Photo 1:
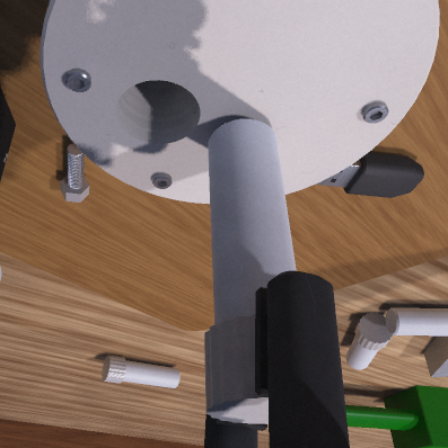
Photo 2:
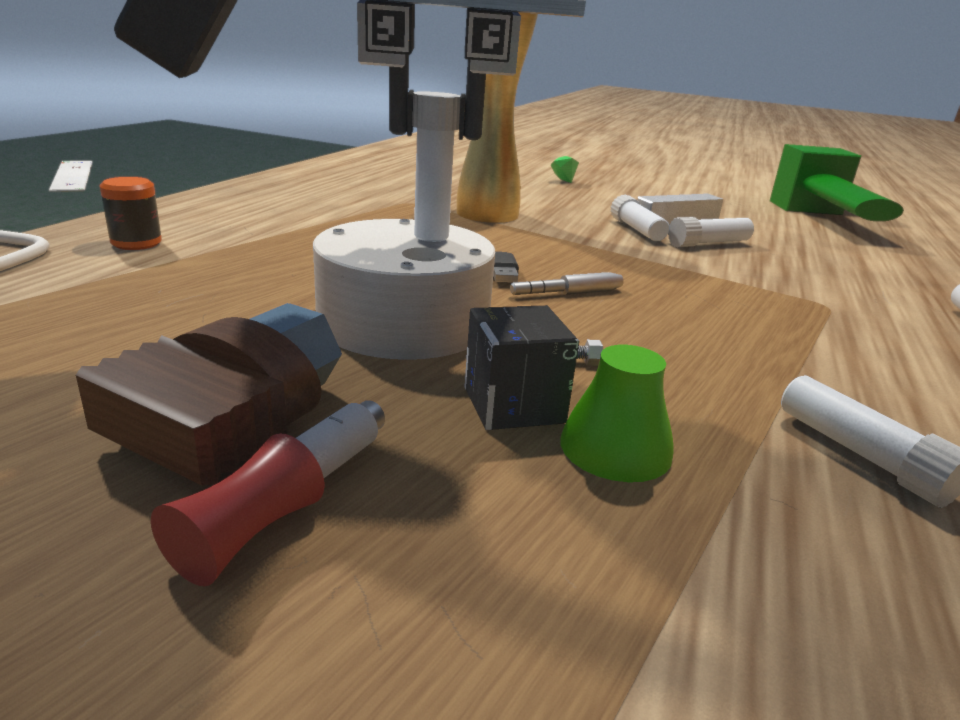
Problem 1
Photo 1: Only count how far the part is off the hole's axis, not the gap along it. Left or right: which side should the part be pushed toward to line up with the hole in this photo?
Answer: left
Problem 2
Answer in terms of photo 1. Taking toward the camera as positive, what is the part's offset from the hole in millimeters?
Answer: -7.7 mm
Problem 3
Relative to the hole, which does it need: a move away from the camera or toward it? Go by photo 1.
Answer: toward
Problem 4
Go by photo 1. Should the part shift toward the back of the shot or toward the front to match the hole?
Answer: Toward the front
